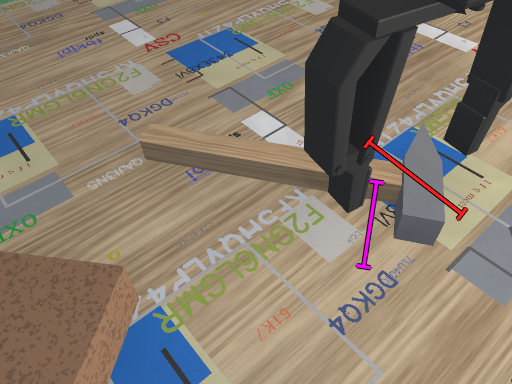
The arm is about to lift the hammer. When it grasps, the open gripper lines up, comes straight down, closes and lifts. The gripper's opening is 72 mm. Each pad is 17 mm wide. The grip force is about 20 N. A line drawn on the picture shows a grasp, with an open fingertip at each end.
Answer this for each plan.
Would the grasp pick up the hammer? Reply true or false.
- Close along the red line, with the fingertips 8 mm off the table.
true
